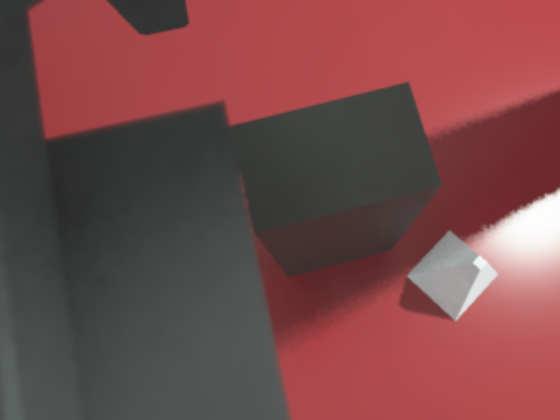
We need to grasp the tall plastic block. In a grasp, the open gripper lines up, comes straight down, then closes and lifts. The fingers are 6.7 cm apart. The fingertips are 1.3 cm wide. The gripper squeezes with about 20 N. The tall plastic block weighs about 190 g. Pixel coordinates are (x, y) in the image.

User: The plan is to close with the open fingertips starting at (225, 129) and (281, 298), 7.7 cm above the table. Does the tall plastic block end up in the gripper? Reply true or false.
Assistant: true
